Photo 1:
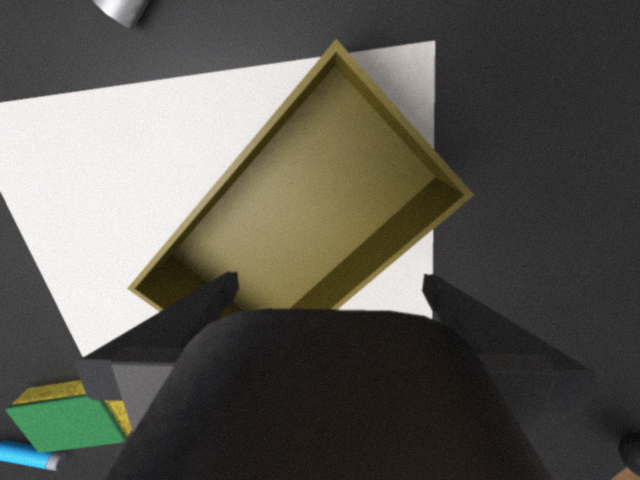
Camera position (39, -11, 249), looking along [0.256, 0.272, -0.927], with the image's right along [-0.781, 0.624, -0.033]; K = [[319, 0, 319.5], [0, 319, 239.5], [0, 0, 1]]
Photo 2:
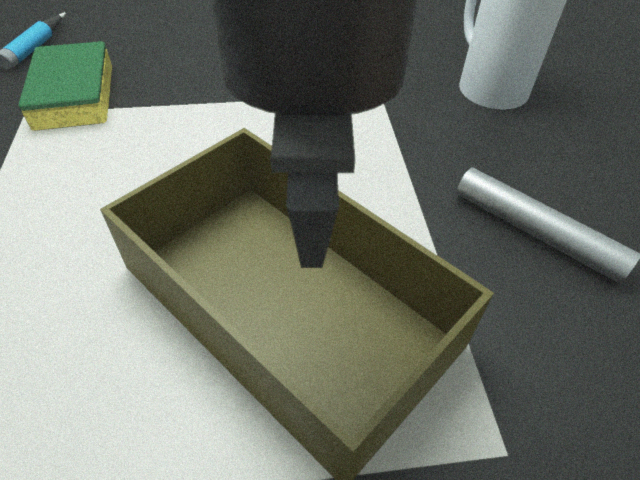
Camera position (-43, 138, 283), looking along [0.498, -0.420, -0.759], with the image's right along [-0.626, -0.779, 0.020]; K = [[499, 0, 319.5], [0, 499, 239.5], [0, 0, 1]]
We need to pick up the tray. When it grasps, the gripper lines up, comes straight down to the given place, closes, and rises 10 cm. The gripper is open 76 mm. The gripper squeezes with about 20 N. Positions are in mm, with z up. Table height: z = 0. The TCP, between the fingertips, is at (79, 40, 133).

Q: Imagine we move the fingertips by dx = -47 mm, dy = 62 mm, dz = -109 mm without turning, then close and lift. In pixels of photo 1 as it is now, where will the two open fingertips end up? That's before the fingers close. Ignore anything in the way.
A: (379, 232) and (482, 233)

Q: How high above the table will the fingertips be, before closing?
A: 24 mm

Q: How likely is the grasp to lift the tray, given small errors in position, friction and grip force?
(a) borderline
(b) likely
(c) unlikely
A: a
